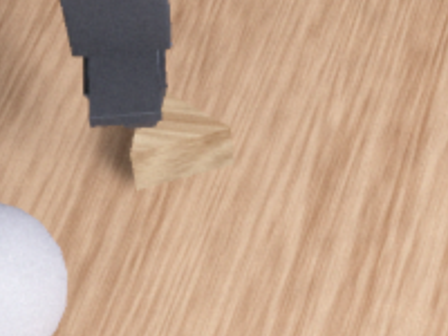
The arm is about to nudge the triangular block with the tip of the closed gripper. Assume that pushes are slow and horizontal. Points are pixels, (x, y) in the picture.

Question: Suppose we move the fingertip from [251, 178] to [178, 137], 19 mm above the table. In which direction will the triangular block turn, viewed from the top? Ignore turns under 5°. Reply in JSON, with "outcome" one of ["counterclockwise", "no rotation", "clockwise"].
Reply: {"outcome": "counterclockwise"}
